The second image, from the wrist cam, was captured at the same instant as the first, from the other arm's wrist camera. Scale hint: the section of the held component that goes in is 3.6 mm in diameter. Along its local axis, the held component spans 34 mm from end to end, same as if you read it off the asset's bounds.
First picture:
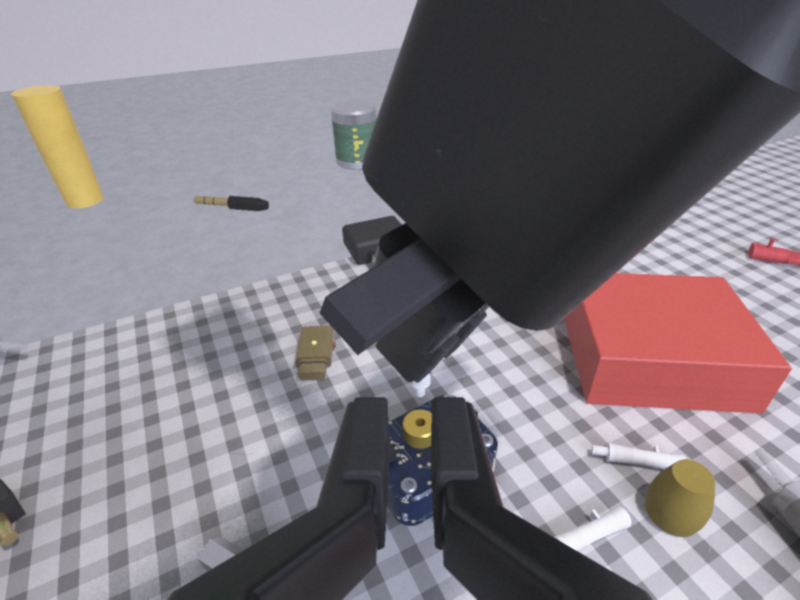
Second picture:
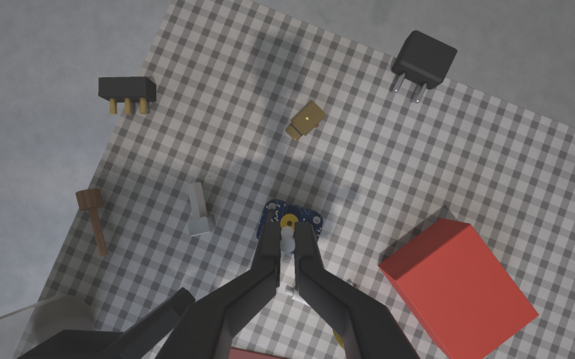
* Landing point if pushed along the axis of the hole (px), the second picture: [287, 225]
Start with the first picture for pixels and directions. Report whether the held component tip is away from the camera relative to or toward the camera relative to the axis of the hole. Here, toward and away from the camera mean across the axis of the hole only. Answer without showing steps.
Toward
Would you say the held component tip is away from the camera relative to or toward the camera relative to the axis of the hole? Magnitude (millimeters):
2.0 mm toward
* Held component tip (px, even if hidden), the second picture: [287, 230]
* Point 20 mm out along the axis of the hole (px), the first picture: [420, 385]
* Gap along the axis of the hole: 18.1 mm
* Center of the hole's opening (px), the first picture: [420, 422]
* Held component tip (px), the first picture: [419, 393]
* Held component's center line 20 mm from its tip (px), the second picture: [287, 237]
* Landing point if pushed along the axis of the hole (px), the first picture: [419, 426]
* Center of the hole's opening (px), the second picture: [289, 223]
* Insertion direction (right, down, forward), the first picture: [0.01, 0.80, 0.60]
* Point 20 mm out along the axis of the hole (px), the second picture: [290, 229]
